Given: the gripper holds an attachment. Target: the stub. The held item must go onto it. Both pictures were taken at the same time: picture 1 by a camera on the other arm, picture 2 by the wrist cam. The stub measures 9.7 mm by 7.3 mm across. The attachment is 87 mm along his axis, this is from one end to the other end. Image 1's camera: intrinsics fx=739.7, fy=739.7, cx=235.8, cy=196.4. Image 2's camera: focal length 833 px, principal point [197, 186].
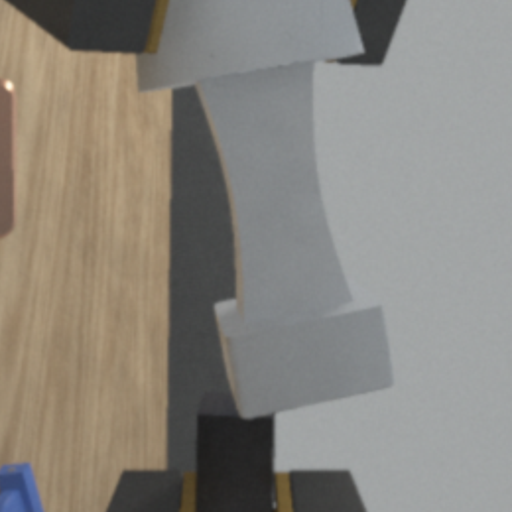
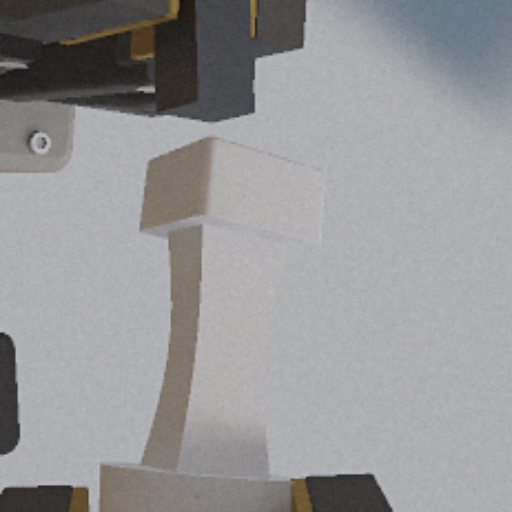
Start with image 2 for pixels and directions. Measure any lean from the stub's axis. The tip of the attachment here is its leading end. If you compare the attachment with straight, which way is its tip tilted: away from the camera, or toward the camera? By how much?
Away from the camera, 8 degrees
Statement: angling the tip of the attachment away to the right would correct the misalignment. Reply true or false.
false
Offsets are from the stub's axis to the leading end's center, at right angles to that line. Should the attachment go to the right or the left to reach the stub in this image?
The left
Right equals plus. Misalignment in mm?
3.4 mm
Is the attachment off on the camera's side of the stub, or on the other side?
the other side
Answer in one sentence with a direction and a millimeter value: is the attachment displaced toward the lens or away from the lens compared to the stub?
It is displaced 8.8 mm away from the lens.
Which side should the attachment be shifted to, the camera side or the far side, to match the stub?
The camera side, 8.8 mm.
